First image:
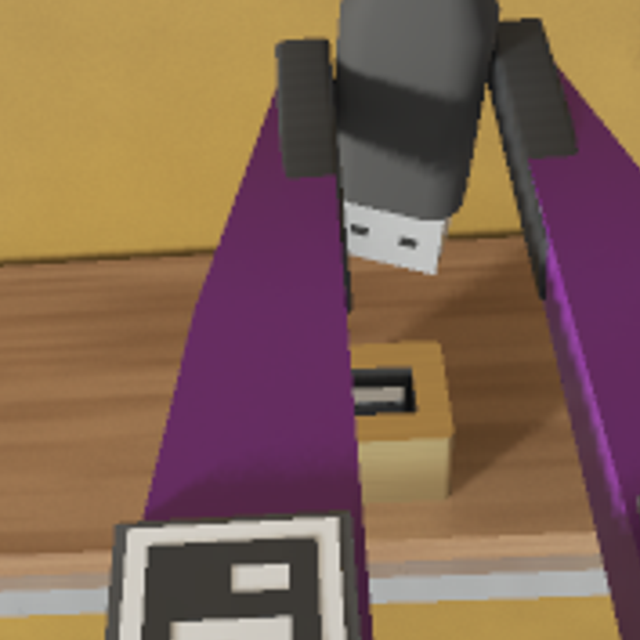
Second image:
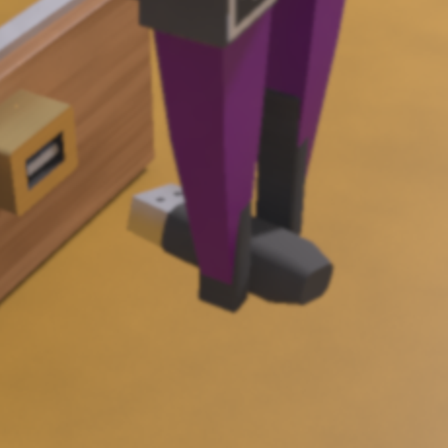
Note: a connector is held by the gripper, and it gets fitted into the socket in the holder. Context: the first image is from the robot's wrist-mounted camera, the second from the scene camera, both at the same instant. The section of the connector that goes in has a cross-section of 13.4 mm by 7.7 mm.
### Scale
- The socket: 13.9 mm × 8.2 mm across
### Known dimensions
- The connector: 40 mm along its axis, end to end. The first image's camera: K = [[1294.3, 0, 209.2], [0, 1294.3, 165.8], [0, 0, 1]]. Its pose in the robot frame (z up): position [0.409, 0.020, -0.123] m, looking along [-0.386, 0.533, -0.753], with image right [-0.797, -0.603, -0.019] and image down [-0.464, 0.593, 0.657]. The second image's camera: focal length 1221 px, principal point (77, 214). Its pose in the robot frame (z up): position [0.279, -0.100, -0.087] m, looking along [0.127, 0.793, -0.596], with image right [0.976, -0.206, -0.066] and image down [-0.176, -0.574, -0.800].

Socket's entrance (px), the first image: (363, 391)
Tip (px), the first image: (387, 242)
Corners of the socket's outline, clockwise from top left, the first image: (312, 371), (411, 366), (417, 412), (314, 417)
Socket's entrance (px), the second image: (45, 160)
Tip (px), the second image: (148, 206)
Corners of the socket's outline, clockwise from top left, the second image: (24, 160), (62, 129), (65, 160), (28, 191)
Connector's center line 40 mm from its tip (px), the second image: (315, 283)
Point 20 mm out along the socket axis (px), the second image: (121, 186)
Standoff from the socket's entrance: 29 mm
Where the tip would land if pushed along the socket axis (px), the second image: (36, 166)
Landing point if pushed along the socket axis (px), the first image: (389, 393)
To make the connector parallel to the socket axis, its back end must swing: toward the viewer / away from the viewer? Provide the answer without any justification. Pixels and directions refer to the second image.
Away
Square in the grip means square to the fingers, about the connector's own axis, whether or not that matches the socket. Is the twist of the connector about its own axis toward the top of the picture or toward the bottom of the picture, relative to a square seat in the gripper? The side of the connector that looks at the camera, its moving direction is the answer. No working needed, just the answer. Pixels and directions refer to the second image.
Up
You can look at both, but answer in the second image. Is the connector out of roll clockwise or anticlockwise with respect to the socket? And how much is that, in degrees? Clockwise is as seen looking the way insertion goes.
Clockwise, 18.3 degrees
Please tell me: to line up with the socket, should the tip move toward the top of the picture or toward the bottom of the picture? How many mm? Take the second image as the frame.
Up, 2 mm
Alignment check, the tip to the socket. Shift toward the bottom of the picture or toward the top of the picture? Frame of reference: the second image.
Up
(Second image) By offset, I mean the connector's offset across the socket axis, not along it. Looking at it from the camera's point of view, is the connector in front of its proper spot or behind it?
front
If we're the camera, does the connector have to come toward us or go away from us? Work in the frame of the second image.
away from us
